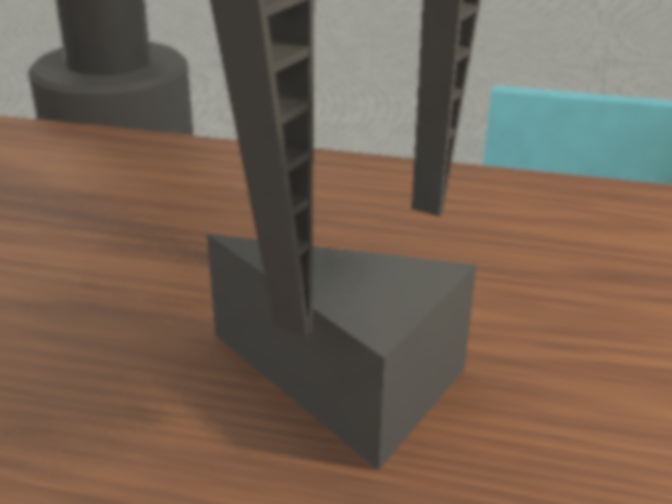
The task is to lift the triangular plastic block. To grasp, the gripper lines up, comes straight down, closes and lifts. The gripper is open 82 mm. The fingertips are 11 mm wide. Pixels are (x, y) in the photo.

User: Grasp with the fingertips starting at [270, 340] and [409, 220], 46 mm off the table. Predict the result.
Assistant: The fingers miss it, and close on air.
